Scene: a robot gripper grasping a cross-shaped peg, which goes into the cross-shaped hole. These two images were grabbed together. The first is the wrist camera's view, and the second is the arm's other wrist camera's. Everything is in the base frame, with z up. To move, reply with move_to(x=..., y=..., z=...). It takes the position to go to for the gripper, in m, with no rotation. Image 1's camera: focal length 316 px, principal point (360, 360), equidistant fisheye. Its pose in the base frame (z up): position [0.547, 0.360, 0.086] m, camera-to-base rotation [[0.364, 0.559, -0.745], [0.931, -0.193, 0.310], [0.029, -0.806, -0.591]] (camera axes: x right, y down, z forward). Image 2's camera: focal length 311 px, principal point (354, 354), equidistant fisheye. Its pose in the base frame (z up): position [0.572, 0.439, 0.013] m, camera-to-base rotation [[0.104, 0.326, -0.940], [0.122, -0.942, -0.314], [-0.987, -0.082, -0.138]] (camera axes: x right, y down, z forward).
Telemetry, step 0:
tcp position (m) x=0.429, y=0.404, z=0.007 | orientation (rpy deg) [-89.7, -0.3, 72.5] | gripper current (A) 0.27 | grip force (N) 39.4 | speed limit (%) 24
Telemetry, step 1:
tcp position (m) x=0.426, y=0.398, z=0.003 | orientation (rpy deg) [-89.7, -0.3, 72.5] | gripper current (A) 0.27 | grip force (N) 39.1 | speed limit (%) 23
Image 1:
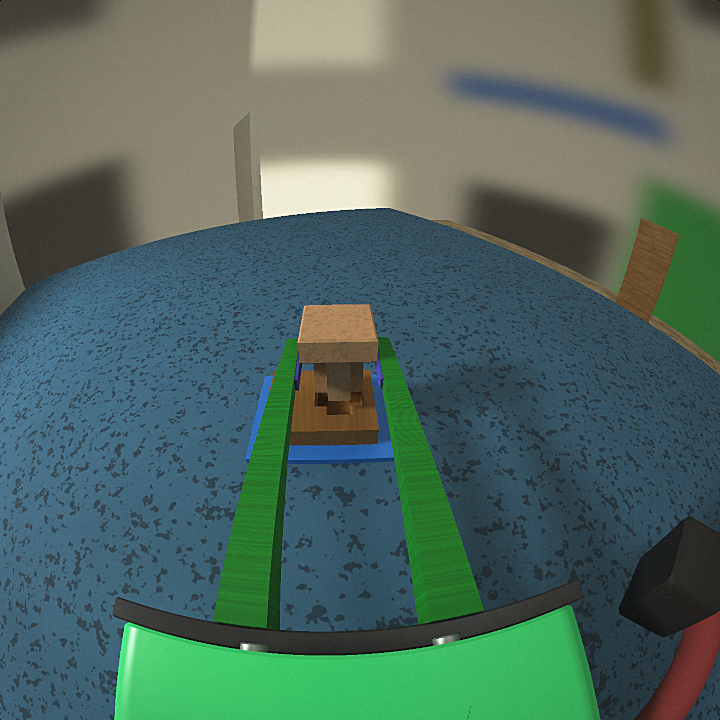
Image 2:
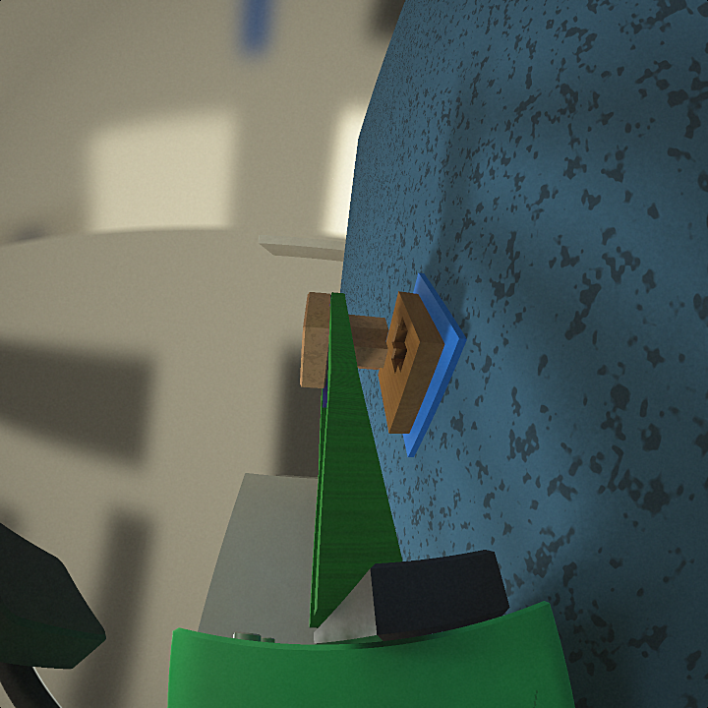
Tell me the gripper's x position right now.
0.426

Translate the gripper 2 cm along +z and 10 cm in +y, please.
move_to(x=0.426, y=0.498, z=0.023)
